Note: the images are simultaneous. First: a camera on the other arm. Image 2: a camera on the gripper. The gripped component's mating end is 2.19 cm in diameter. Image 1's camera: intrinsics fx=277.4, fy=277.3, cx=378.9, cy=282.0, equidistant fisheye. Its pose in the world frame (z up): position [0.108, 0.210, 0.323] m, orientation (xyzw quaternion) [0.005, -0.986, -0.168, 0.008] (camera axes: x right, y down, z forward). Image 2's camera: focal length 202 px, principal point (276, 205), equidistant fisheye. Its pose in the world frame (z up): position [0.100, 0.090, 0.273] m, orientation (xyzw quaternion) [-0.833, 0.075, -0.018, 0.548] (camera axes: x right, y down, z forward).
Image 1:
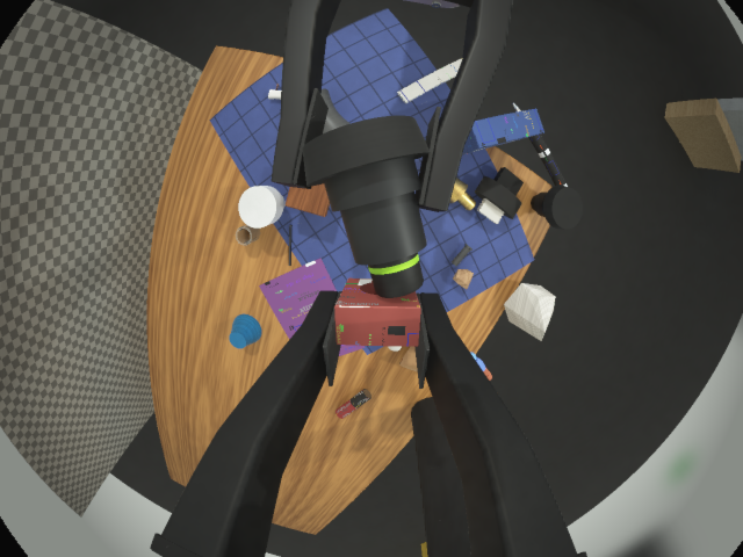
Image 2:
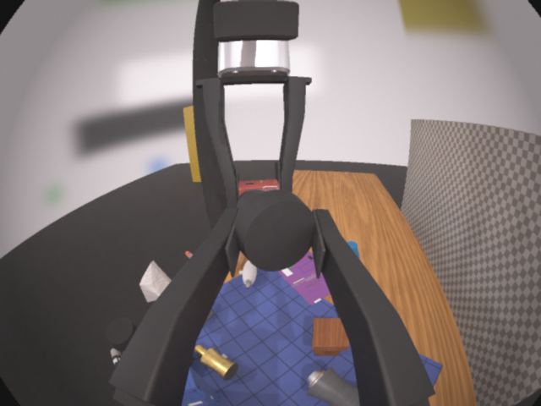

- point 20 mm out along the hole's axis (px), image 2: (260, 225)
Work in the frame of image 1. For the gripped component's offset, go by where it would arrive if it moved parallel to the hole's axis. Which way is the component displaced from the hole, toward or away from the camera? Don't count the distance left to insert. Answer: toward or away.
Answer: toward
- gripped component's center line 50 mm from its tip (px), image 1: (370, 174)
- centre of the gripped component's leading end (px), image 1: (399, 287)
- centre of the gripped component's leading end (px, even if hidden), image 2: (249, 201)
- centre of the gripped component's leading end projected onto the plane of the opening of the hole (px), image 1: (399, 298)
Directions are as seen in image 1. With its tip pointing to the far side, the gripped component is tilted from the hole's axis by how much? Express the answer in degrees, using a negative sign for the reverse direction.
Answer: 5
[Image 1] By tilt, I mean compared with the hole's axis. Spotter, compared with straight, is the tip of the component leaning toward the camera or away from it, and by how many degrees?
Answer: Away from the camera, 5°
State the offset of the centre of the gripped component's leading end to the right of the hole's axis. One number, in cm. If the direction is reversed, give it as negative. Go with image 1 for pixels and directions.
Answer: 0.8
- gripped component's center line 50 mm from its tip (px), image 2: (271, 226)
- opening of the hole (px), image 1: (382, 287)
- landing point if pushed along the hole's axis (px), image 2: (249, 199)
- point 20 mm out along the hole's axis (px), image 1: (383, 248)
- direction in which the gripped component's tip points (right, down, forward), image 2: [-0.41, -0.34, 0.85]
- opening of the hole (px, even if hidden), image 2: (258, 213)
